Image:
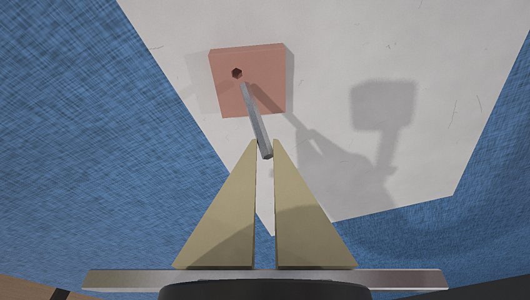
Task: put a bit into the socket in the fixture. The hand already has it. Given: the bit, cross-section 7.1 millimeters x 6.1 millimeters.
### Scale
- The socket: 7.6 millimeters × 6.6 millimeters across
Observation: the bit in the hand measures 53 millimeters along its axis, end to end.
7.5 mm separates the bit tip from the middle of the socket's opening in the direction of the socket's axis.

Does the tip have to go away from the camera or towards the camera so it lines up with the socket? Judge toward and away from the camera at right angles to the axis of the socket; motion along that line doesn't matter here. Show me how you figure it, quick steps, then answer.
Tip at (244, 85), socket at (236, 73)
Gap along the axis ≈ 7.5 mm
Pushed straight in, it lands at (244, 80)
Its miss has a component of 5.7 px away from the camera
Scale that way ≈ 1.5 px/mm
Offset = 5.7 / 1.5 = 3.8 mm
Answer: towards
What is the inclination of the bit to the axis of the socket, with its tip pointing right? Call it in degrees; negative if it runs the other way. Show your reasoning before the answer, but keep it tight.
Tip at (244, 85)
50 mm back along its center line: (267, 152)
If it were straight, that would be at (244, 132)
The difference has a component of 25.7 px right
At about 2.05 px/mm, that's 25.7 / 2.05 = 12.5 mm
Its back end leans asin(12.5 / 50) = 14° that way, so its tip points left
Answer: -14
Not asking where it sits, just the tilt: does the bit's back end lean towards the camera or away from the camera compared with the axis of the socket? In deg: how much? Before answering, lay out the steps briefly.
Tip at (244, 85)
50 mm back along its center line: (267, 152)
If it were straight, that would be at (244, 132)
The difference has a component of 24.2 px away from the camera
At about 1.6 px/mm, that's 24.2 / 1.6 = 15.1 mm
Its back end leans asin(15.1 / 50) = 18° that way, so its tip points towards the camera
Answer: 18° away
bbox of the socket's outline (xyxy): [231, 68, 242, 79]
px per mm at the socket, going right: 1.6
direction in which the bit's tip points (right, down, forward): [-0.28, -0.84, 0.46]
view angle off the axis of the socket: 22°
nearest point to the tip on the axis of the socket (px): (236, 78)
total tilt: 23°
